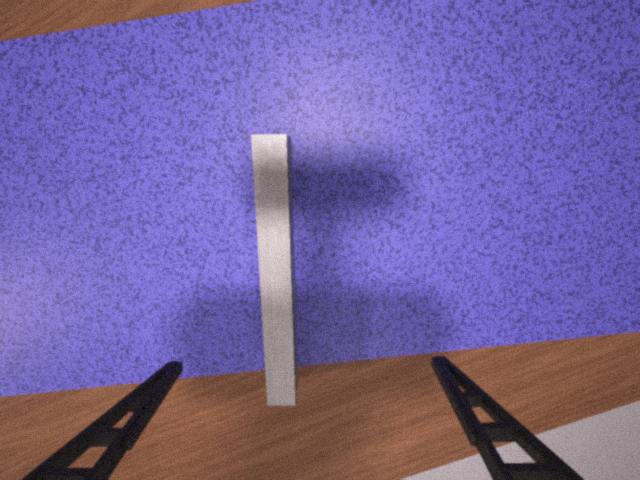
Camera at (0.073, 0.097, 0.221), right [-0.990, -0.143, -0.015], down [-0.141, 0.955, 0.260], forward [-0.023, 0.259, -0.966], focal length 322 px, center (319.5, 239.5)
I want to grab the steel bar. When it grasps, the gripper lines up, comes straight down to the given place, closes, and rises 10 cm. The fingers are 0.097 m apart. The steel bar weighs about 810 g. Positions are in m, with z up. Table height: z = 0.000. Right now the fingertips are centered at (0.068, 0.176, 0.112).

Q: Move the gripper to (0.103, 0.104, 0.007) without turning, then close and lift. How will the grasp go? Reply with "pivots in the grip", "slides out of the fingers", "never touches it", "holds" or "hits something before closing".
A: pivots in the grip
